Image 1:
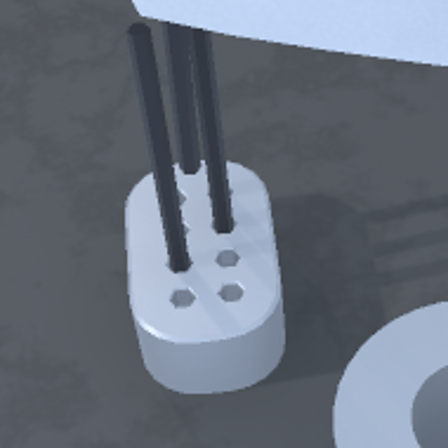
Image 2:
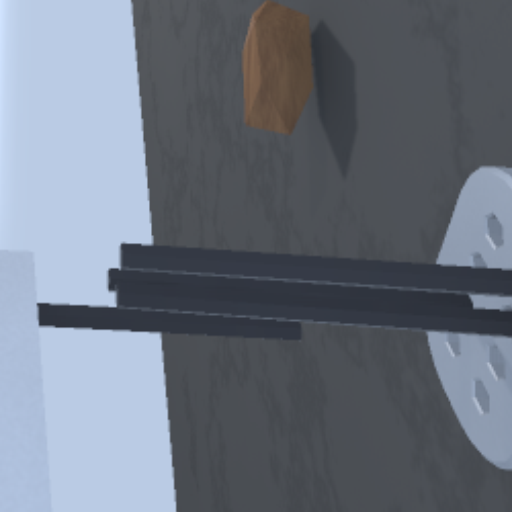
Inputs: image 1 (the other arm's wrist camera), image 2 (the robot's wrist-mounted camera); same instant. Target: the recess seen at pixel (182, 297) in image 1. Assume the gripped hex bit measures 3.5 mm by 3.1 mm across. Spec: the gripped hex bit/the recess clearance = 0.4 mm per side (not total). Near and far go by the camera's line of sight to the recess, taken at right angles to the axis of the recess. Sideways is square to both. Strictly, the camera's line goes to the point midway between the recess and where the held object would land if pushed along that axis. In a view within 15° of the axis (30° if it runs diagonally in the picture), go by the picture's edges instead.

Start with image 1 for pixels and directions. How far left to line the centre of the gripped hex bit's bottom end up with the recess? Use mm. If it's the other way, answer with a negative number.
4.8
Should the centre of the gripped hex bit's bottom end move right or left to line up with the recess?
Left
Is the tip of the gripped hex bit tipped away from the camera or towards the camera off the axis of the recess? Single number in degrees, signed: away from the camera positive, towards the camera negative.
0
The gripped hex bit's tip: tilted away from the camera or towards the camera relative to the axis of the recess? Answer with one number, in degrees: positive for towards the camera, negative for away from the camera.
0
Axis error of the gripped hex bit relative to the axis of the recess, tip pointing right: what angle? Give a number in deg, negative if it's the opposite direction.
-2
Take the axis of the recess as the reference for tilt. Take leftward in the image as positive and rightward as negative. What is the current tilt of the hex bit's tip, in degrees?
2°
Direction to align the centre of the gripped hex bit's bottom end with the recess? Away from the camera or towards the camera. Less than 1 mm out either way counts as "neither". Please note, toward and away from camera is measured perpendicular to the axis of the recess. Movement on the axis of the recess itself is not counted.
Towards
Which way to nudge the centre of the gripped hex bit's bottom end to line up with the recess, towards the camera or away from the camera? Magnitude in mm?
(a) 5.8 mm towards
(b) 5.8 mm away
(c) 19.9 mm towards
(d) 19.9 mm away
a
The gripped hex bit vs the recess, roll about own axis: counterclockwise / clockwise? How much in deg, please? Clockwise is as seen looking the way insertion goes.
Can't tell exactly from this view: somewhere between 12° clockwise and 16° counterclockwise. A closer look or another angle would help.
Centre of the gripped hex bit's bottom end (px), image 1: [190, 168]
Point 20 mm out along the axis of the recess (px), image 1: [168, 221]
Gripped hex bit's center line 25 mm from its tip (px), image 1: [176, 47]
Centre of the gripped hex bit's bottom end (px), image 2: [298, 328]
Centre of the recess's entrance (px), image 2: [452, 340]
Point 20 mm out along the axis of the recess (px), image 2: [317, 329]
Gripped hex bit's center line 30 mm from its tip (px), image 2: [95, 317]
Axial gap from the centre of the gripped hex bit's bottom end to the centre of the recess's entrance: 25.2 mm
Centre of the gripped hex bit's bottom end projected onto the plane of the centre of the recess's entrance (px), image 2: [477, 342]
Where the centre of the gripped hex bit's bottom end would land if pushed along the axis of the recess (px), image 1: [205, 267]
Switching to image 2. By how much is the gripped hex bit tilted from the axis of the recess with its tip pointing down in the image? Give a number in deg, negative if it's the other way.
-1
